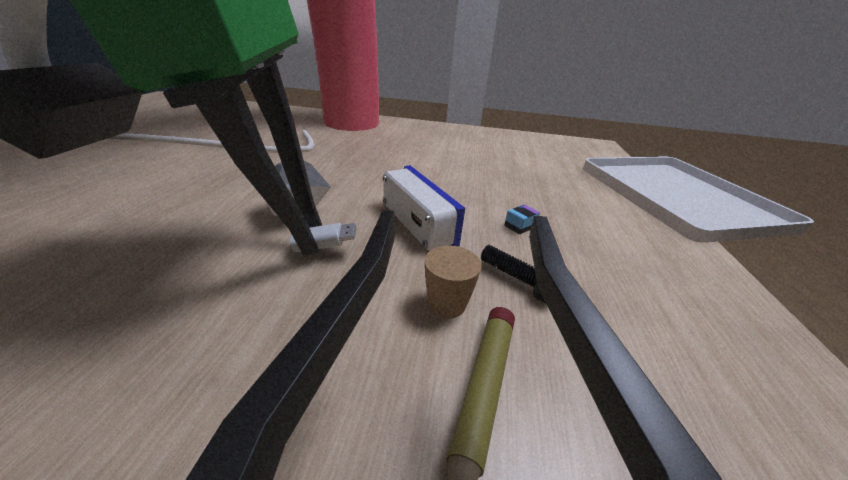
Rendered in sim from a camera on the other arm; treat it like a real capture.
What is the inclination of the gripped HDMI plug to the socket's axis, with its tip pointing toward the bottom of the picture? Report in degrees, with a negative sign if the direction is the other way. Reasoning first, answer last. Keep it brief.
Tip at (354, 231)
30 mm back along its center line: (309, 239)
If it were straight, that would be at (306, 242)
The difference has a component of 2.8 px toward the top of the picture
At about 1.62 px/mm, that's 2.8 / 1.62 = 1.7 mm
Its rear end leans asin(1.7 / 30) = 3° that way, so its tip points toward the bottom of the picture
=> 3
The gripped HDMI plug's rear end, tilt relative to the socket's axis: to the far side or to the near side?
Far side
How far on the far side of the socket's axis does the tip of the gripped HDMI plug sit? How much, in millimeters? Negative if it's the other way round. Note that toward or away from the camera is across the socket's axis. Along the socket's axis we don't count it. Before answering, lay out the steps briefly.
Tip at (354, 231), socket at (416, 219)
Gap along the axis ≈ 44.7 mm
Pushed straight in, it lands at (416, 217)
Its miss has a component of 0.6 px to the near side
Scale that way ≈ 0.62 px/mm
Offset = 0.6 / 0.62 = 1.0 mm
=> -1.0
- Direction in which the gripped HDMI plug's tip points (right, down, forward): [0.99, -0.16, -0.04]
